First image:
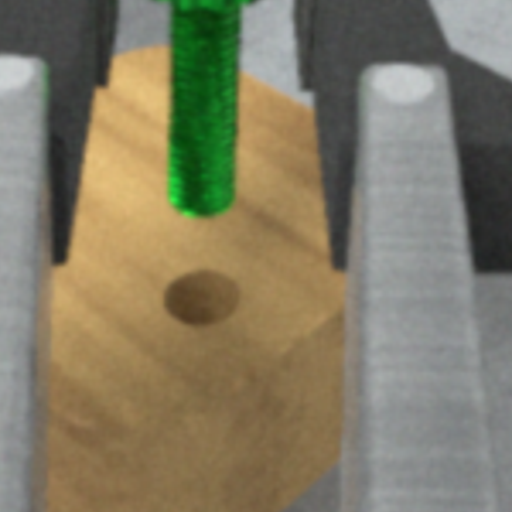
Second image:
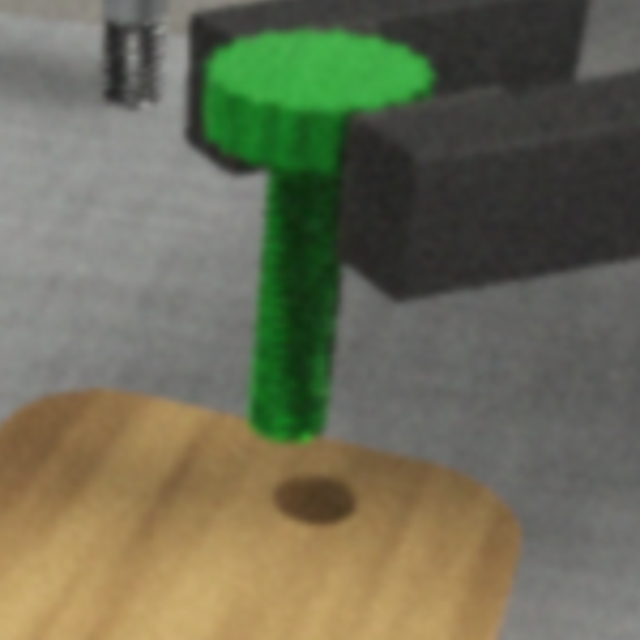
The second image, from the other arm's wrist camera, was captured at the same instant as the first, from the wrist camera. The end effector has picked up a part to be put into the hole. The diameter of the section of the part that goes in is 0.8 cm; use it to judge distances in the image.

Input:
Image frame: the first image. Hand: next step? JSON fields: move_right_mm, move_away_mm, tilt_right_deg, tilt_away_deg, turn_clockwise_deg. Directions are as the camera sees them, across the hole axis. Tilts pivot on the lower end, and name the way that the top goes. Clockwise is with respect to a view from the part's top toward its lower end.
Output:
{"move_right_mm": -0.4, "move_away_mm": -4.4, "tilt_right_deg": -3, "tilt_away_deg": 0, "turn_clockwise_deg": 0}
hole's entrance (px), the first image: (202, 297)
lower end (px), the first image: (201, 198)
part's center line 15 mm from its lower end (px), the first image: (204, 85)
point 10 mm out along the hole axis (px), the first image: (199, 226)
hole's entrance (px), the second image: (314, 499)
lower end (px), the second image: (286, 425)
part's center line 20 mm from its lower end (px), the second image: (304, 235)
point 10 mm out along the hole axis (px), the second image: (326, 418)
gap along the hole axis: 10.3 mm
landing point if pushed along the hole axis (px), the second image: (276, 508)
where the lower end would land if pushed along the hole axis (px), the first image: (204, 269)
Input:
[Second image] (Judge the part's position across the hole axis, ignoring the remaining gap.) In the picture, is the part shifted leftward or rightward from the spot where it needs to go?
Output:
It's shifted leftward.
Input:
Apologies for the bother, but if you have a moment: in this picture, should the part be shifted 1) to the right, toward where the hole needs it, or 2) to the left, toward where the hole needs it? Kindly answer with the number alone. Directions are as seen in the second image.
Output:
1
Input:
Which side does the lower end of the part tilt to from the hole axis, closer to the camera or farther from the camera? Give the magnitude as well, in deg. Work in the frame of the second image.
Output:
3° closer
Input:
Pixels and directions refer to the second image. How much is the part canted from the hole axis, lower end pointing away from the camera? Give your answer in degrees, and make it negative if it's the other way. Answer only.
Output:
-3
